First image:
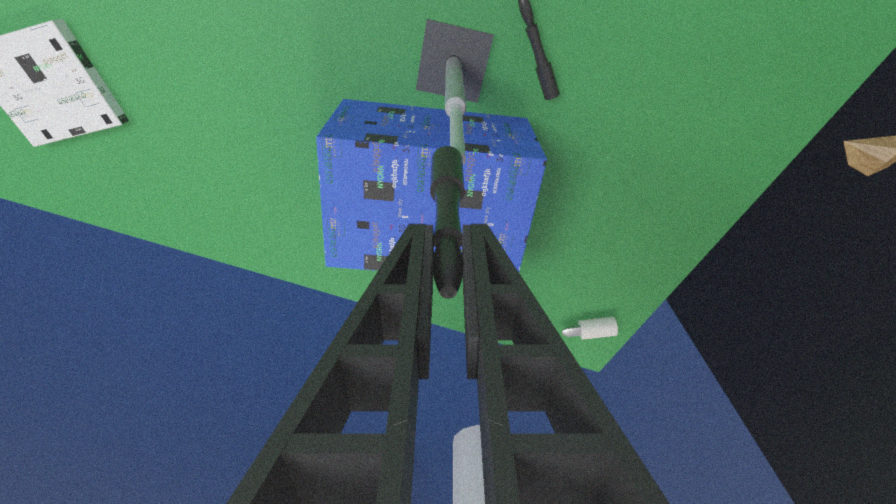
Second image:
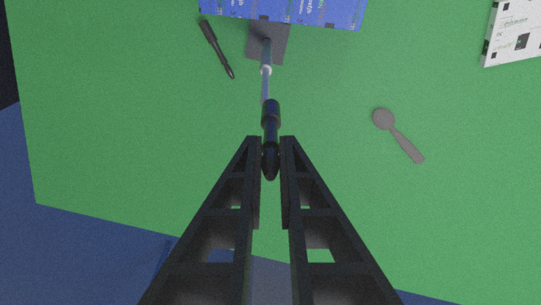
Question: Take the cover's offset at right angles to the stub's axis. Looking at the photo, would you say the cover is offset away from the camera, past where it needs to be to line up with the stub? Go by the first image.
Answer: No

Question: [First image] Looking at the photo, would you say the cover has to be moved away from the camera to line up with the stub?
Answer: Yes

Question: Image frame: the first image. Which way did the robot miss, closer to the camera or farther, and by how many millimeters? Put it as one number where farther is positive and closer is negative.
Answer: -1 mm

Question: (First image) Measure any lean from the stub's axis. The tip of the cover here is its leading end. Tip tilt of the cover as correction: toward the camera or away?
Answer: As correction, the tip should be tilted 3° away from the camera.

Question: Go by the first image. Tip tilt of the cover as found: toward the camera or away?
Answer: As found, the tip is tilted 3° toward the camera.

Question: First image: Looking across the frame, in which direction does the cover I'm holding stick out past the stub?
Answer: To the left.

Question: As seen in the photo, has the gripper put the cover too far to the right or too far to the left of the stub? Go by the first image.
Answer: It has put it too far to the left.
